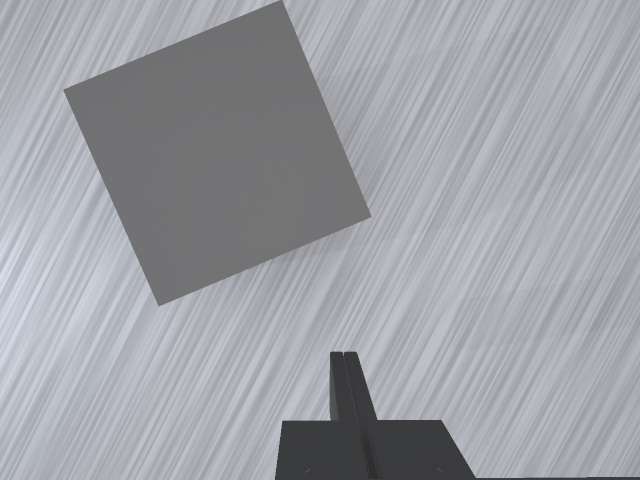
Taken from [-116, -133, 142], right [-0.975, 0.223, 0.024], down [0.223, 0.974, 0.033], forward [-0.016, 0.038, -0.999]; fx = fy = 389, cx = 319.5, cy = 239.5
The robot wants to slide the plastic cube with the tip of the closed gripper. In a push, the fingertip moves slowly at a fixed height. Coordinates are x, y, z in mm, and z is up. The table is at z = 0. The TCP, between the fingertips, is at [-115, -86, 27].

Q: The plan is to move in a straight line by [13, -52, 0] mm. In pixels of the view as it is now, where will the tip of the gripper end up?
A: [261, 218]

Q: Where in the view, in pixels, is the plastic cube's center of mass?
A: [240, 171]

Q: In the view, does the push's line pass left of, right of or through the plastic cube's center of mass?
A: Through it

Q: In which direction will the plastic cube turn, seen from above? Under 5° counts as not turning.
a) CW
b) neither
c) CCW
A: b
